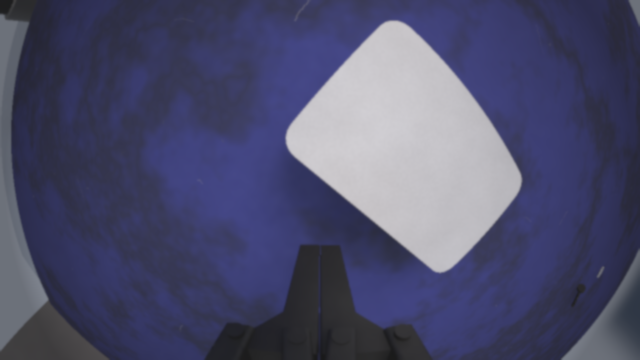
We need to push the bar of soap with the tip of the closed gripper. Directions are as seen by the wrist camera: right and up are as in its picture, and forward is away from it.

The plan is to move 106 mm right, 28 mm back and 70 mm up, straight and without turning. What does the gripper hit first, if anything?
The bar of soap
